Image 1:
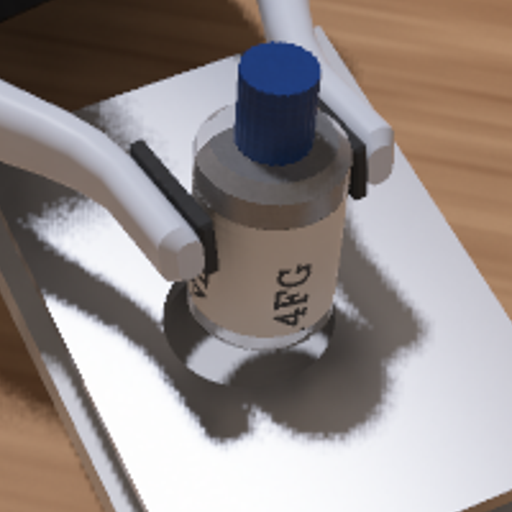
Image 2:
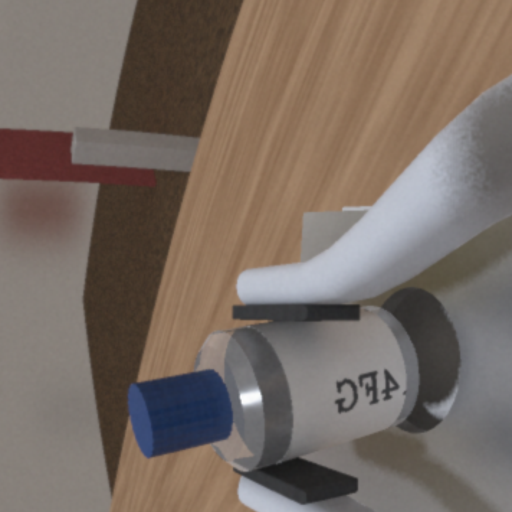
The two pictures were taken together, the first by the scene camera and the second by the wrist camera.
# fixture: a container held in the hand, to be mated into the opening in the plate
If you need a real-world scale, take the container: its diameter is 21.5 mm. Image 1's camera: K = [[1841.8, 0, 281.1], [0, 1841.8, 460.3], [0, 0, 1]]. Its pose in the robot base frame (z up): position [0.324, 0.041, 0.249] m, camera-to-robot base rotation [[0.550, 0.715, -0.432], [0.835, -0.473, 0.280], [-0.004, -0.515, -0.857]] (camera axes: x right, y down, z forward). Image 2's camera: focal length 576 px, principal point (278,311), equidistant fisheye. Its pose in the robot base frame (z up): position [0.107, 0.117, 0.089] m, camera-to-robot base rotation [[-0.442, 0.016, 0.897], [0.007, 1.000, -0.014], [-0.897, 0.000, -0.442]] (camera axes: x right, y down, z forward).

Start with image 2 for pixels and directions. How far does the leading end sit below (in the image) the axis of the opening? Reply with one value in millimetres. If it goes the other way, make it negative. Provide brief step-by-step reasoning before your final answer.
Leading end at (384,364), opening at (410,360)
Gap along the axis ≈ 4.1 mm
Pushed straight in, it lands at (402,363)
Its miss has a component of 2.6 px toward the bottom of the picture
Scale that way ≈ 5.59 px/mm
Offset = 2.6 / 5.59 = 0.5 mm
Final answer: 0.5
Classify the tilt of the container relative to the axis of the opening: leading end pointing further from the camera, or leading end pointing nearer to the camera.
further
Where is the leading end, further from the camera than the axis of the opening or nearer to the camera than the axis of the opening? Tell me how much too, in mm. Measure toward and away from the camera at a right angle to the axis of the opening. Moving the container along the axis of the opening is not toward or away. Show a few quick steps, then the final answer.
Image 2: leading end at (384,364), opening at (410,360)
Image 1: leading end at (259,305), opening at (248,314)
Let g be the gap along the axis, d the offset away from image 2's camera, and s the offset downward in image 2
s ≈ 0.5 mm
In image 2 it looks 4.5 mm out along the axis: 0.78 g + 0.63 d = 4.5
In image 1 it looks 1.2 mm out along the axis: 0.58 g - 0.65 d + 0.49 s = 1.2
Solving: g = 4.0 mm, d = 2.1 mm
Final answer: further, 2.1 mm
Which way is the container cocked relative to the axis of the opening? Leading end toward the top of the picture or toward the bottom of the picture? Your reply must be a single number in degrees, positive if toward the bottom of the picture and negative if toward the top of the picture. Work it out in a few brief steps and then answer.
Leading end at (384,364)
30 mm back along its center line: (232,401)
If it were straight, that would be at (224,373)
The difference has a component of 27.6 px toward the bottom of the picture
At about 6.63 px/mm, that's 27.6 / 6.63 = 4.2 mm
Its rear end leans asin(4.2 / 30) = 8° that way, so its leading end points toward the top of the picture
Final answer: -8
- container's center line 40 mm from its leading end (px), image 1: (277,95)
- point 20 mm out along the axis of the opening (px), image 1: (246,231)
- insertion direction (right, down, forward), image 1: [0.00, 0.51, 0.86]
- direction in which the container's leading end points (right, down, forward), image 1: [-0.07, 0.62, 0.78]
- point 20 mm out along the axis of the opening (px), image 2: (312,366)
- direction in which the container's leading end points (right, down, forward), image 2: [0.85, -0.13, 0.50]
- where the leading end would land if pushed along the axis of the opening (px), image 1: (260,322)
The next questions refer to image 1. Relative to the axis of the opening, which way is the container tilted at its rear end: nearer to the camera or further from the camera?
further
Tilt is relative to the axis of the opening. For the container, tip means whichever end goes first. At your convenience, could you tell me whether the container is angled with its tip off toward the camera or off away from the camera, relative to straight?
Toward
